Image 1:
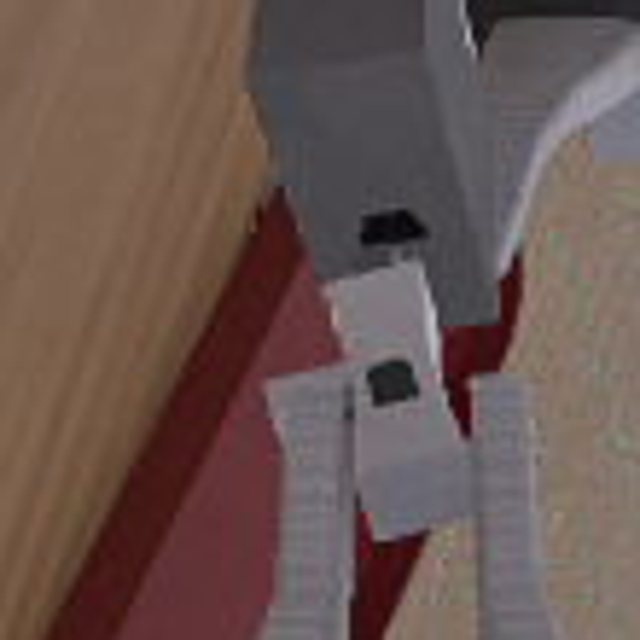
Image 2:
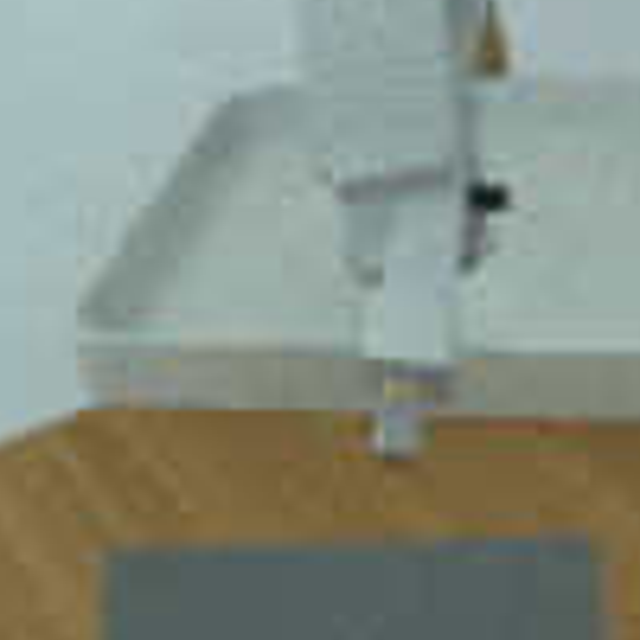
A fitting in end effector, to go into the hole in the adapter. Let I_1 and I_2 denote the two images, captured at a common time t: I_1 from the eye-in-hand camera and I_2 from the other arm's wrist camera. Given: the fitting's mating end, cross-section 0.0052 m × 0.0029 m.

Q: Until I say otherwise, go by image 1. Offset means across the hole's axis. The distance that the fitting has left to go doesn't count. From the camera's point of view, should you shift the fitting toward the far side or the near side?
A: The far side
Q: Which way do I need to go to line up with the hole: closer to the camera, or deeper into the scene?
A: Deeper into the scene.
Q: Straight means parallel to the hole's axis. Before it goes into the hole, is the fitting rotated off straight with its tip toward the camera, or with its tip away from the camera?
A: It's rotated with its tip away from the camera.
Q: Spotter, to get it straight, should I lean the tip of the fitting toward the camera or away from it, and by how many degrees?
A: Toward the camera, 11.3°
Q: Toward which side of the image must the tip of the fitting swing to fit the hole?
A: Right
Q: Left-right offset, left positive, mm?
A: 1.5 mm
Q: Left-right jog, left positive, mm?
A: -1.5 mm
